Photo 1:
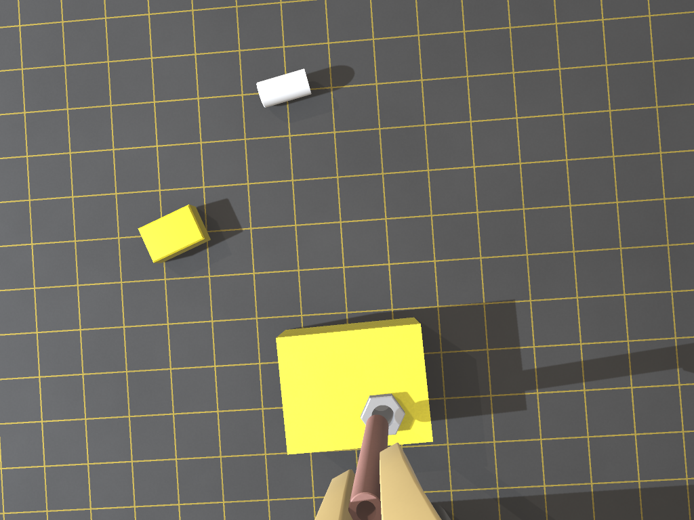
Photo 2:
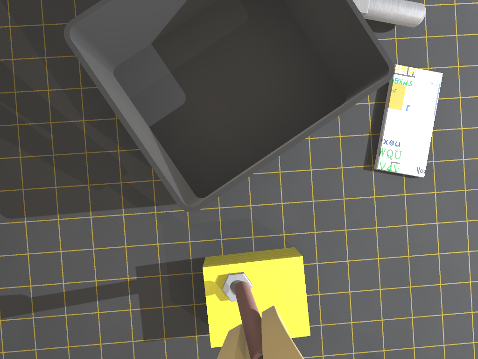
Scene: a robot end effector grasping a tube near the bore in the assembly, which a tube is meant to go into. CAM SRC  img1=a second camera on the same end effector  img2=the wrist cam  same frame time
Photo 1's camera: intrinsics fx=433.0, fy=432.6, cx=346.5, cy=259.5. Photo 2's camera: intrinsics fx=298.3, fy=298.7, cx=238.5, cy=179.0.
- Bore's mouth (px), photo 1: (382, 416)
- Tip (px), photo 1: (377, 426)
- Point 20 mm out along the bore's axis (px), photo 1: (385, 437)
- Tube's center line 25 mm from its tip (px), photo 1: (373, 452)
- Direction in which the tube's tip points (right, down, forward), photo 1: [0.11, 0.05, 0.99]
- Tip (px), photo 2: (242, 289)
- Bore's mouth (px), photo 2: (237, 287)
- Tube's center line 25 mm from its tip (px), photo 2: (249, 311)
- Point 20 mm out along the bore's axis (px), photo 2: (238, 303)
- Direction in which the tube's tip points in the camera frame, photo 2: [-0.11, -0.05, 0.99]
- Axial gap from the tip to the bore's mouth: 5.8 mm
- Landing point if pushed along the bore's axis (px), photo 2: (241, 285)
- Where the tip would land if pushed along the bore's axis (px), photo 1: (376, 420)

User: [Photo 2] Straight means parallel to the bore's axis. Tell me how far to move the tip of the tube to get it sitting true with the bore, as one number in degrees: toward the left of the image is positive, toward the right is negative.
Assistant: -4.3°

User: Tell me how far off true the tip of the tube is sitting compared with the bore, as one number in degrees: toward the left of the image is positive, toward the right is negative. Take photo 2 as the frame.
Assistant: 4.3°

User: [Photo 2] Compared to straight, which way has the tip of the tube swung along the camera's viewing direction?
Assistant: Toward the camera

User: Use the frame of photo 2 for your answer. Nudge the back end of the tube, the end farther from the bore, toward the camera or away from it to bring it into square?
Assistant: Toward the camera

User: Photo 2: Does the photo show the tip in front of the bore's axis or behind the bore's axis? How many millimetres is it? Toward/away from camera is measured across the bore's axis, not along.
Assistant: 1.3 mm in front

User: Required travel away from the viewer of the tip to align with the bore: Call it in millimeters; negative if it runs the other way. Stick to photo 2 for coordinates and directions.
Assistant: 1.3
